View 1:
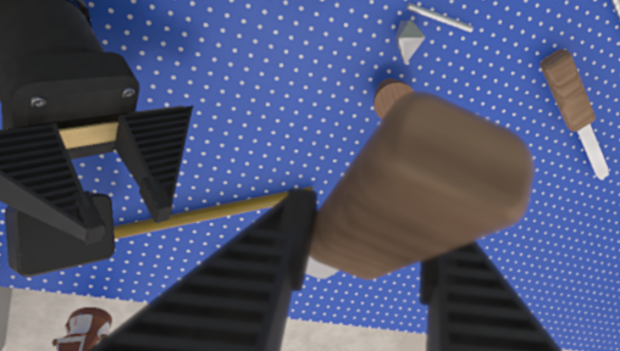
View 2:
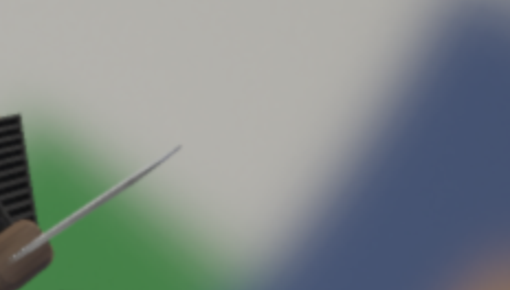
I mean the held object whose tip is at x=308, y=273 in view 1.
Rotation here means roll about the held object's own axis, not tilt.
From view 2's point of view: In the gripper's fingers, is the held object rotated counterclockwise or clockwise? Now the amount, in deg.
12° counterclockwise
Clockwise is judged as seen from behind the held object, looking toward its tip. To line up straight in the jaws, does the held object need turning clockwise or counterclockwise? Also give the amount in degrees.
12° counterclockwise
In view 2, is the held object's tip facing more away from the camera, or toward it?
Toward
